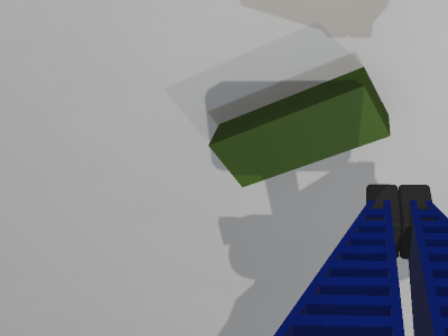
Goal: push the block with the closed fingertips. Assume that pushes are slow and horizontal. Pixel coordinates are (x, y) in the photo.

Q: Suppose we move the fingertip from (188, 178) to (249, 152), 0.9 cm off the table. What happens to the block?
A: It slides along with almost no turn.
